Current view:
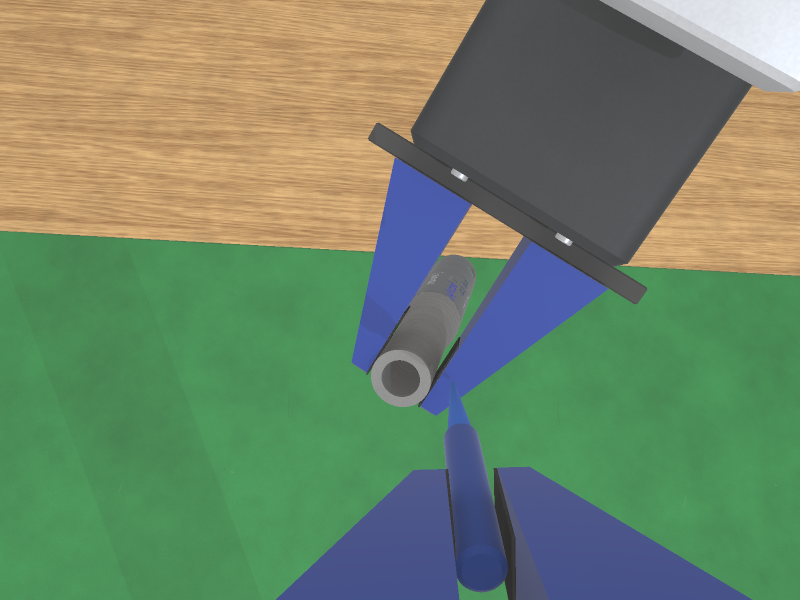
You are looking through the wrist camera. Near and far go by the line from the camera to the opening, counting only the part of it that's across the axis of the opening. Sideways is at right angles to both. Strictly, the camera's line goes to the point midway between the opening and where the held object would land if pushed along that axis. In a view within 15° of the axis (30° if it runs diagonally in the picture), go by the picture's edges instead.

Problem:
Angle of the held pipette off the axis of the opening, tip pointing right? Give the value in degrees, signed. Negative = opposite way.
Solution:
-7

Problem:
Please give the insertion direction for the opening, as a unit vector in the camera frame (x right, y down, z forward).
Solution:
[0.19, -0.25, 0.95]

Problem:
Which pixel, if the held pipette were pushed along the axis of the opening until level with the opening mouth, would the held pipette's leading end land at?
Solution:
(452, 381)

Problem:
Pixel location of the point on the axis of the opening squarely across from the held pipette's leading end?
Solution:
(400, 379)

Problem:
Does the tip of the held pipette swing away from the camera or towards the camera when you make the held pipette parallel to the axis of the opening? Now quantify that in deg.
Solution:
7 degrees towards

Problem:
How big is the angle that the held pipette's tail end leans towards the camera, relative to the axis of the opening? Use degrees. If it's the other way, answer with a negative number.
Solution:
7

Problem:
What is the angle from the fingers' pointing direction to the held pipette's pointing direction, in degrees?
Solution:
0

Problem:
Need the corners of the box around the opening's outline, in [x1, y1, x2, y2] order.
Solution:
[381, 360, 419, 396]

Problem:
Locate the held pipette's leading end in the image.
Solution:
(452, 382)

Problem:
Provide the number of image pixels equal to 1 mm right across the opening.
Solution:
3.2

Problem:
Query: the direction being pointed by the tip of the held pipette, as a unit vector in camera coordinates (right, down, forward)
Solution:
[0.03, -0.19, 0.98]

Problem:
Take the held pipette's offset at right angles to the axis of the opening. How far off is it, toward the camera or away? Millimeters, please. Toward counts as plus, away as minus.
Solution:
+6 mm

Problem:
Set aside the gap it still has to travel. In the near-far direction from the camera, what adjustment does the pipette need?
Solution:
Move it farther from the camera.

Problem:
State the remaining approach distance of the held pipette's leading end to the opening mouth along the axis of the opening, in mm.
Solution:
1 mm

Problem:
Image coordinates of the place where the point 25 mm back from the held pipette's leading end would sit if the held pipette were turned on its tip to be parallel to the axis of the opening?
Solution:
(442, 416)

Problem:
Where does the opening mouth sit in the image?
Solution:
(400, 378)

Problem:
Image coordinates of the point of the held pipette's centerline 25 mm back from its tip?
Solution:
(456, 411)

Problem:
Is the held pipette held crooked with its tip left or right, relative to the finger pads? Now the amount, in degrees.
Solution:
0 degrees
